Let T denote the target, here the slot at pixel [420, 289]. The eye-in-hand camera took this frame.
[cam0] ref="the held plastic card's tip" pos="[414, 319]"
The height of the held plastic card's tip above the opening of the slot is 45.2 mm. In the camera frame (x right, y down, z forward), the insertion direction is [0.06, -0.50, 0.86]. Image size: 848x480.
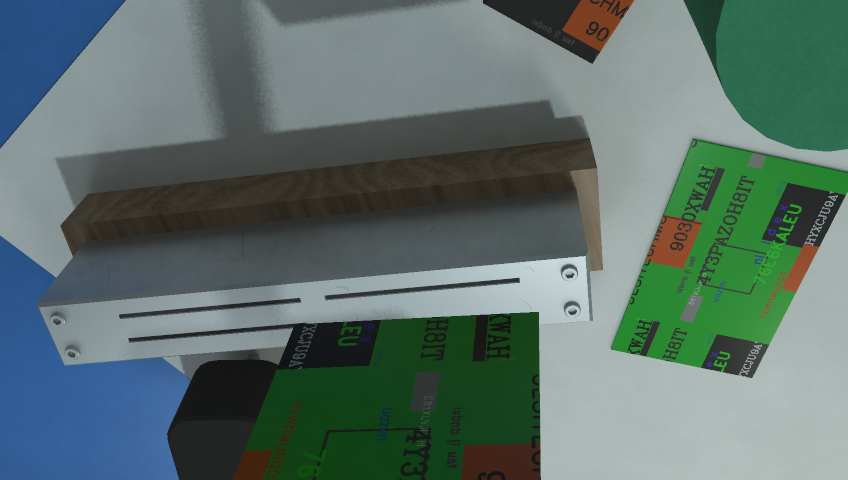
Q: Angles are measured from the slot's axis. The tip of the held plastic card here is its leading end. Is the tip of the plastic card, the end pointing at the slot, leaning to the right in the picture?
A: Yes
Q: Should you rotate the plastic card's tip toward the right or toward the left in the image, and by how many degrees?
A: Toward the left, 2°
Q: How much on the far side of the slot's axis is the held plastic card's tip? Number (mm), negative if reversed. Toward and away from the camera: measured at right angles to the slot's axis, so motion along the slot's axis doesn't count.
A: -22
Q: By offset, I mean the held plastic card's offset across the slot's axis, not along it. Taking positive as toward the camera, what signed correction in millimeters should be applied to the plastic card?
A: -22 mm
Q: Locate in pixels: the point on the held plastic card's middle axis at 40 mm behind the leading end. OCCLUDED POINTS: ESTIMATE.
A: [388, 450]
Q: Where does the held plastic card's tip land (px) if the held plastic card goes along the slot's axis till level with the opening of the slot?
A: [427, 219]
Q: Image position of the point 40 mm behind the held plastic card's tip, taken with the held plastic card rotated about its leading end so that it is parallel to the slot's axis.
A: [397, 450]
